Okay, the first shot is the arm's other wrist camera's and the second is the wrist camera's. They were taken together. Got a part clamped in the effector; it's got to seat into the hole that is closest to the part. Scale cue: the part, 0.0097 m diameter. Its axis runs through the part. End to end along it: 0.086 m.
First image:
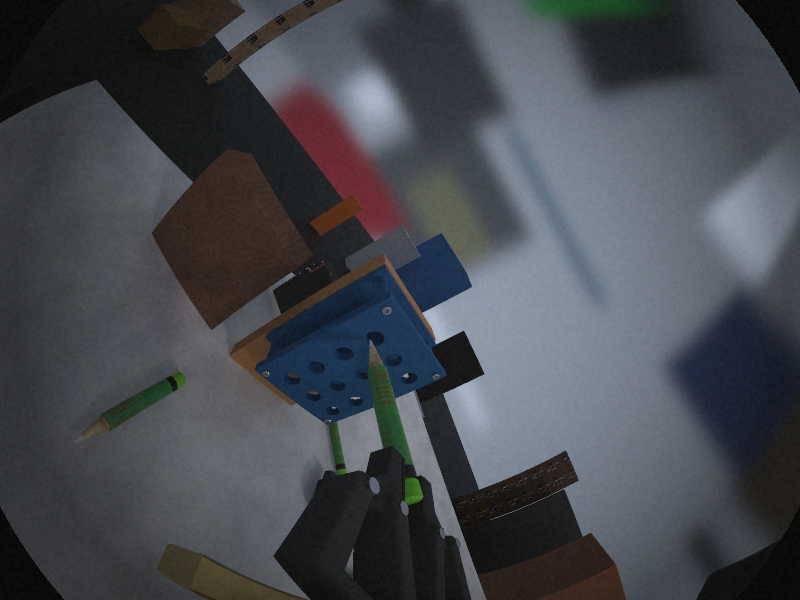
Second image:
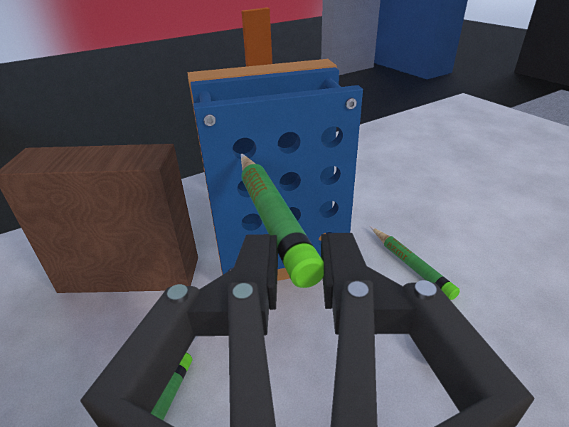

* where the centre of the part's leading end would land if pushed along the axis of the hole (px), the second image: (241, 153)

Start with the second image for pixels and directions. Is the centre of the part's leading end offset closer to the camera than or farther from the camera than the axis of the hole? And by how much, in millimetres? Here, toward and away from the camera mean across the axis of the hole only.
farther, 1.5 mm

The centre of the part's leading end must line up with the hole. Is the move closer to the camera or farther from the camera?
closer
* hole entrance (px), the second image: (244, 148)
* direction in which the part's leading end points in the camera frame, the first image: [-0.22, -0.56, 0.80]

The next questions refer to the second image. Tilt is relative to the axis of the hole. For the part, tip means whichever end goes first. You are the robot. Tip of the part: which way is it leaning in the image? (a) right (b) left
b
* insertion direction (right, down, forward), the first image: [-0.13, -0.55, 0.83]
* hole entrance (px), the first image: (374, 338)
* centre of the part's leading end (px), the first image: (370, 340)
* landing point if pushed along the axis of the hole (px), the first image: (370, 338)

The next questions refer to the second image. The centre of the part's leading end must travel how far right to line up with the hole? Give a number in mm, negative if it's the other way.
1.9

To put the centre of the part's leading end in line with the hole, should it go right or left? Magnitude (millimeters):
right, 1.9 mm
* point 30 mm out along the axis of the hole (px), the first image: (378, 381)
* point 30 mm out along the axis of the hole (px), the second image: (256, 183)
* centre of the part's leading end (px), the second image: (241, 154)

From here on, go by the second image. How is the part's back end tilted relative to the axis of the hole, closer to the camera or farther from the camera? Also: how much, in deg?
closer, 3 degrees

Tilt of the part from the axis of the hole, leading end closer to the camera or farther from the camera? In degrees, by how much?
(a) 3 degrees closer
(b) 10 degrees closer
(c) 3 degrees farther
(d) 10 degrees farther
c
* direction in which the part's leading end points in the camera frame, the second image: [-0.30, -0.49, 0.82]
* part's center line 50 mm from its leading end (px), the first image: (389, 420)

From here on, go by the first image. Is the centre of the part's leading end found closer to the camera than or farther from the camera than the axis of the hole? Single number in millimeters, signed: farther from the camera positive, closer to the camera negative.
-0.5

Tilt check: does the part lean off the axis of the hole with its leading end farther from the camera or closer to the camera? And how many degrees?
closer, 1 degree

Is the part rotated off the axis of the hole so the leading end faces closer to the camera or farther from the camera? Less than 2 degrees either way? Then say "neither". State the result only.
neither
